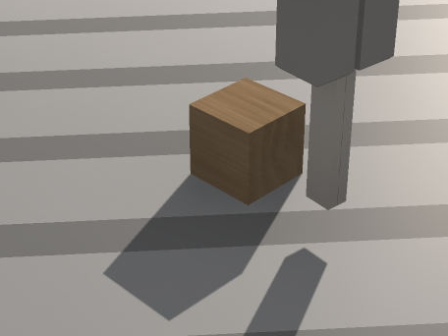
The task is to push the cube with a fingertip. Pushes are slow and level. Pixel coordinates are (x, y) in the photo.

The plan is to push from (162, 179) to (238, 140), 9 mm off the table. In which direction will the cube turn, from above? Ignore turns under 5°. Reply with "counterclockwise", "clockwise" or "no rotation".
clockwise

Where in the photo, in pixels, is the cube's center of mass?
(246, 139)

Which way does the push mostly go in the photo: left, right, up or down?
right
